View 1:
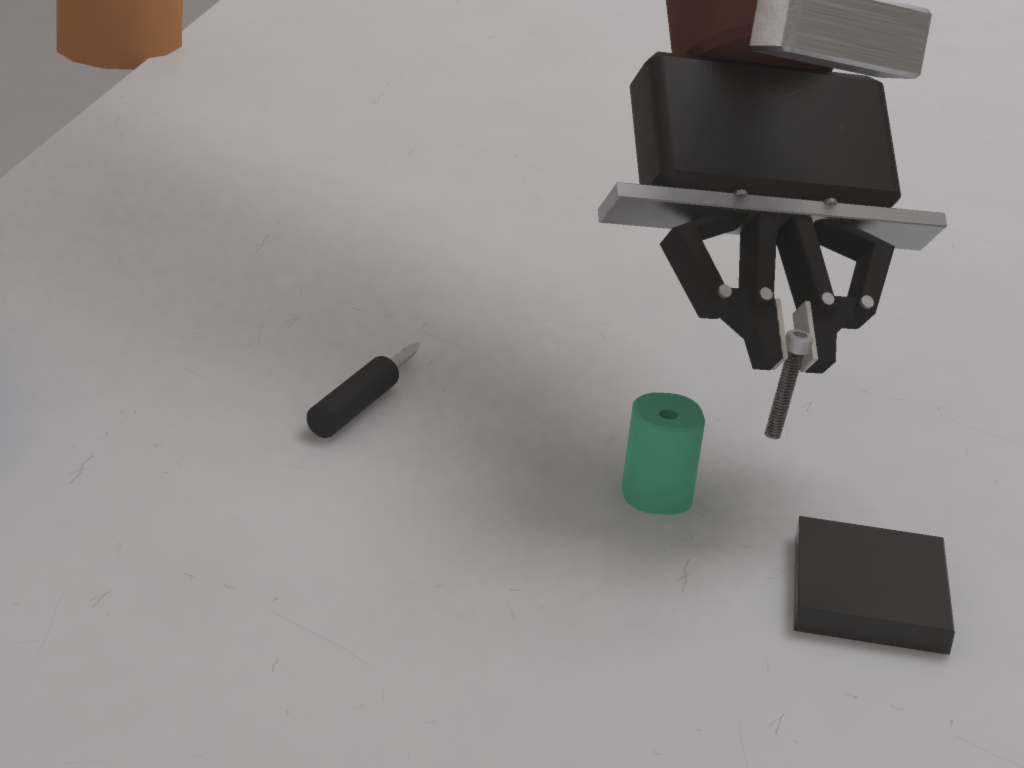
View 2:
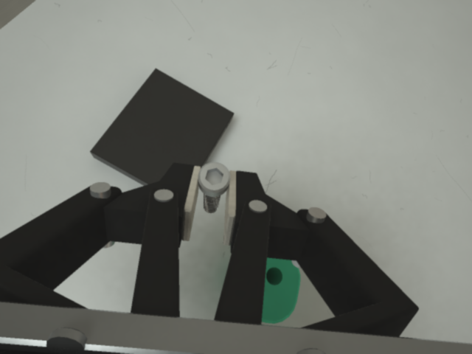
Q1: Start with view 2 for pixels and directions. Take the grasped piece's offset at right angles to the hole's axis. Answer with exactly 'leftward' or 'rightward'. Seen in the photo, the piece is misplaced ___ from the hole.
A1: leftward

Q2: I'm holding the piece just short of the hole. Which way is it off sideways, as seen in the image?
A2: Left.

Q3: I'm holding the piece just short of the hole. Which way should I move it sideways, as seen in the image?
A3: Right.

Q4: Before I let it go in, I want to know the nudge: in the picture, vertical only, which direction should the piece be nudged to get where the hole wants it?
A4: Down

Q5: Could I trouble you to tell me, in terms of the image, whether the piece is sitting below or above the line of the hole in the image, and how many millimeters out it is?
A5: Above, 26.8 mm

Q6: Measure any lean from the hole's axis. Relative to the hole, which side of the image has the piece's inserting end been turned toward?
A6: Right
